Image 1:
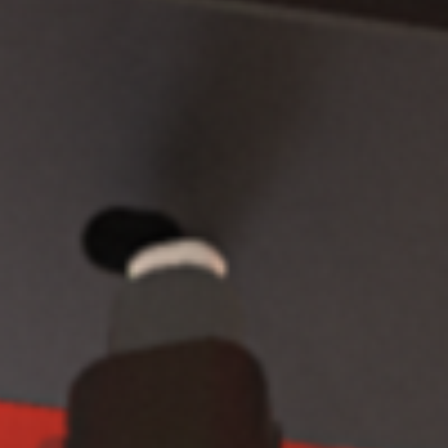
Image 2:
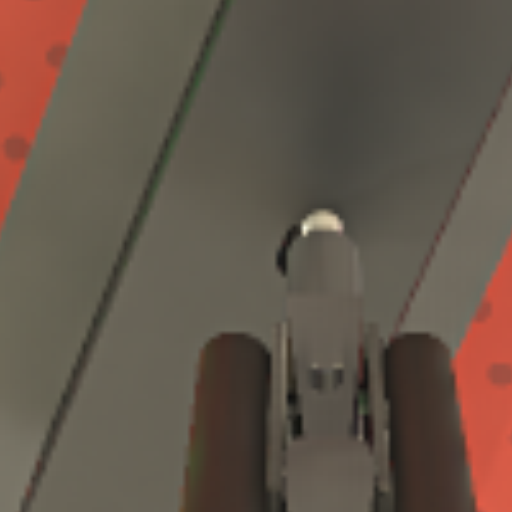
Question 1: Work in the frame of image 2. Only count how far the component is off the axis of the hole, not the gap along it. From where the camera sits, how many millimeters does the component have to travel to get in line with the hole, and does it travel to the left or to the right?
2.0 mm, to the left

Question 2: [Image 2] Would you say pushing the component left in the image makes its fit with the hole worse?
No

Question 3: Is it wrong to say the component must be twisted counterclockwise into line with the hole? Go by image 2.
Yes

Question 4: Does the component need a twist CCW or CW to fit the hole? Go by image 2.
It needs a 21° twist CW.

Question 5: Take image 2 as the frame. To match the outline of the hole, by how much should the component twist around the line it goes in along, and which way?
Clockwise, 21°.

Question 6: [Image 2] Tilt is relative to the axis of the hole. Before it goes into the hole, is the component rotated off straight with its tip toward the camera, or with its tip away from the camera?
It's rotated with its tip toward the camera.

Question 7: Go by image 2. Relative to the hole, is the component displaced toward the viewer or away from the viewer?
Toward the viewer

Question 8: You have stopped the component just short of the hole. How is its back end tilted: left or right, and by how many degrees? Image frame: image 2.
Right, 3°

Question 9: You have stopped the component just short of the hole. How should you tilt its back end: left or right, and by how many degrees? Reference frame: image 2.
Left, 3°
